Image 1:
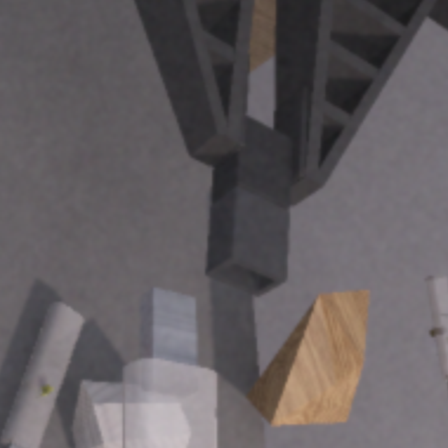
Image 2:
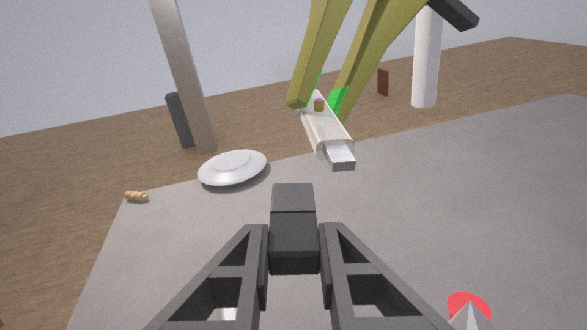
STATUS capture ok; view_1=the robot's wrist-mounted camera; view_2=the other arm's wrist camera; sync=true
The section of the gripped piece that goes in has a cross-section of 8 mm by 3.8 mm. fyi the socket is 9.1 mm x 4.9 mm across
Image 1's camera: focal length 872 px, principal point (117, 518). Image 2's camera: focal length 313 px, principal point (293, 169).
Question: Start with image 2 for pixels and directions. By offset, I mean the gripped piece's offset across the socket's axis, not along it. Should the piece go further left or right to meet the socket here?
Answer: left
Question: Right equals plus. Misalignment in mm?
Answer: 17.1 mm
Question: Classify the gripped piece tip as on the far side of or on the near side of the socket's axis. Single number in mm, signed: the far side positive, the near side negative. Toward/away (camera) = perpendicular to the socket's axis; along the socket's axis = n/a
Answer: -0.3
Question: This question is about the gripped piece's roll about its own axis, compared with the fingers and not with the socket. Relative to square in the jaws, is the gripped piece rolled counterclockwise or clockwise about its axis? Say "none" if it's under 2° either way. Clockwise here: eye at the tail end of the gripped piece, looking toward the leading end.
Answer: Clockwise
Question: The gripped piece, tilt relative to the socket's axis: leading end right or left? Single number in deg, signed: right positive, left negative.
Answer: 7
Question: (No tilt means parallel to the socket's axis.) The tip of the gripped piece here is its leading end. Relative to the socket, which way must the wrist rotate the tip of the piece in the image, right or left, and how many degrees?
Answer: Left, 7 degrees
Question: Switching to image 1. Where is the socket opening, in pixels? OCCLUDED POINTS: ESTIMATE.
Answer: (246, 277)
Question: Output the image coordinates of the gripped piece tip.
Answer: (168, 296)
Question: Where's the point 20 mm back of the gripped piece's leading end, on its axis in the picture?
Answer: (170, 424)
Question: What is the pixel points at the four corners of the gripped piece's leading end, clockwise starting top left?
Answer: (139, 295), (152, 286), (196, 297), (182, 306)
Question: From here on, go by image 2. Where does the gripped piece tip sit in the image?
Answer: (344, 166)
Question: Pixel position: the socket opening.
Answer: (292, 193)
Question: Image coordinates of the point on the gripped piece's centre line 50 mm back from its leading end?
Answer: (315, 112)
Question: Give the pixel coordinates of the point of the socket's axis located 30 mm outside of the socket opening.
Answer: (291, 147)
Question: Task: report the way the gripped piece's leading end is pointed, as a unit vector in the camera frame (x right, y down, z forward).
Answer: [0.13, 0.50, -0.85]
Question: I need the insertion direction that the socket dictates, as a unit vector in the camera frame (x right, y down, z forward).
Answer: [0.01, 0.52, -0.85]
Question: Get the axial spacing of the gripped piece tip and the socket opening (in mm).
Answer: 10.4 mm
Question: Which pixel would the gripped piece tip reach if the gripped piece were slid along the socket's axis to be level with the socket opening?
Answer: (349, 184)
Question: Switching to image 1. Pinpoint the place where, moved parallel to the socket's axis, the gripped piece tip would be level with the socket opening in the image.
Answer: (173, 235)
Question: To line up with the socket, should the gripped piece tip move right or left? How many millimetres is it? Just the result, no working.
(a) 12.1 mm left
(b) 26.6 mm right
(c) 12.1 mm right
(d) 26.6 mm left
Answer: c
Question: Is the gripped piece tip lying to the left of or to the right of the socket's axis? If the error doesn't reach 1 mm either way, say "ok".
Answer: Left
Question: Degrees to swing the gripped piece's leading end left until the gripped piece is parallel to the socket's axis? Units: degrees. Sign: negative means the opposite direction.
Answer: -5
